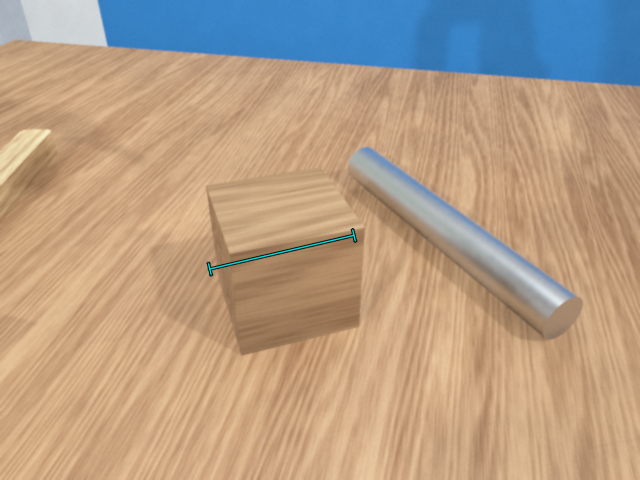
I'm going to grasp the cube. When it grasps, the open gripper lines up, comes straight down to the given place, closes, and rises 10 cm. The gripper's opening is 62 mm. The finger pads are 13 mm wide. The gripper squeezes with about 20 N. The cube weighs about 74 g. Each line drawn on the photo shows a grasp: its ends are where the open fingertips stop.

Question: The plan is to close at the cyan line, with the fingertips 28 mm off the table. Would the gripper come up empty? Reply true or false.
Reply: false
